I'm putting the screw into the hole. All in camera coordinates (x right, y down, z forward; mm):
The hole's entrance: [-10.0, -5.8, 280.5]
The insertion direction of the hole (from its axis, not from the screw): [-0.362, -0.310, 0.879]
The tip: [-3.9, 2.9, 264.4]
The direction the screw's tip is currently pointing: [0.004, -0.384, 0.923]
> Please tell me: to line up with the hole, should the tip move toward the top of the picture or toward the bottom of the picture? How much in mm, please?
up, 2.9 mm
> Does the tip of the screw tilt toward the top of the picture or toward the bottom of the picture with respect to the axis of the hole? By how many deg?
up, 3.2°
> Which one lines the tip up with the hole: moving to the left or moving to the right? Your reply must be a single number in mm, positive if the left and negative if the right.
-0.8
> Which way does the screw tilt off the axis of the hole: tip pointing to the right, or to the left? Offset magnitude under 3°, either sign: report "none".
right
